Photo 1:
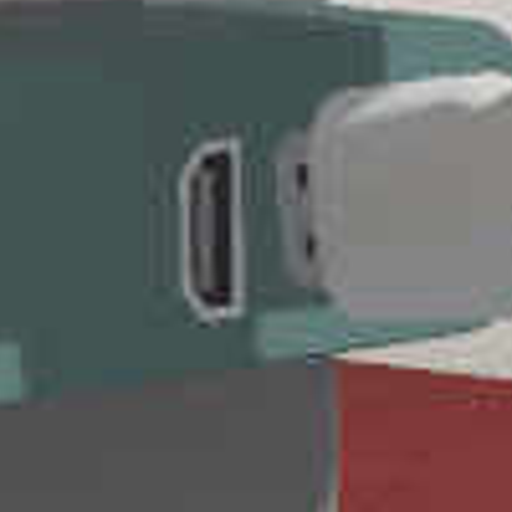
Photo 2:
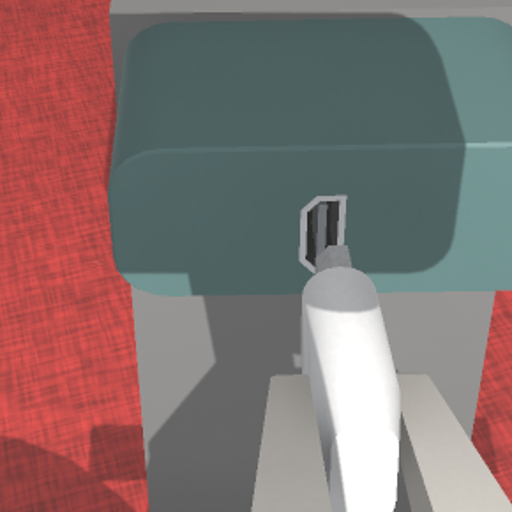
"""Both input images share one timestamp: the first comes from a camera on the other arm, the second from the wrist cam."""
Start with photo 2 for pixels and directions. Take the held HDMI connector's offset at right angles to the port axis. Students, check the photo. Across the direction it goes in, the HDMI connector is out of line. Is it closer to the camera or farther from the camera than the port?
Closer
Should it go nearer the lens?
No
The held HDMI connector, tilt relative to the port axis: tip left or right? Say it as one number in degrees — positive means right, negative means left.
-1
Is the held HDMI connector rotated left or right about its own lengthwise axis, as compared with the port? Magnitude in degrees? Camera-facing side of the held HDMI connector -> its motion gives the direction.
0 deg
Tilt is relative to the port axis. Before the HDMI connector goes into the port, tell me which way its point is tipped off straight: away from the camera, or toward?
Away
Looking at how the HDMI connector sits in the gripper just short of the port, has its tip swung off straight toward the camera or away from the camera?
Its tip has swung 8° away from the camera.
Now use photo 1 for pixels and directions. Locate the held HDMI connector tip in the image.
(297, 210)
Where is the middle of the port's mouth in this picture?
(211, 230)
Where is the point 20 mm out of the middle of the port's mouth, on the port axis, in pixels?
(342, 255)
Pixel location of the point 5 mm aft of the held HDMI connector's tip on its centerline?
(331, 208)
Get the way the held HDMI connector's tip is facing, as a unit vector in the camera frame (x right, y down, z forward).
[-0.60, 0.16, 0.78]
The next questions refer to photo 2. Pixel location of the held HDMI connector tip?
(330, 285)
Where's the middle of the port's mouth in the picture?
(322, 235)
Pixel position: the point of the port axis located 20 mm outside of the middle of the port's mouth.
(335, 335)
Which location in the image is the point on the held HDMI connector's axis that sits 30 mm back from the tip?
(358, 444)
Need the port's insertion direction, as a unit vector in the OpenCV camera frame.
[-0.01, -0.51, 0.86]
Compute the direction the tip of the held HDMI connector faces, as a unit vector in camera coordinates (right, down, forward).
[-0.01, -0.38, 0.92]
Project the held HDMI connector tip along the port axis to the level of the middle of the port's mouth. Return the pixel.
(321, 219)
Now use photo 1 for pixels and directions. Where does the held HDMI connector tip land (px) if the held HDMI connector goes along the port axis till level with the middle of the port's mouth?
(209, 195)
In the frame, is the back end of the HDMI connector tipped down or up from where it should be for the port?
up
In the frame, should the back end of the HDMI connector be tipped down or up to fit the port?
down
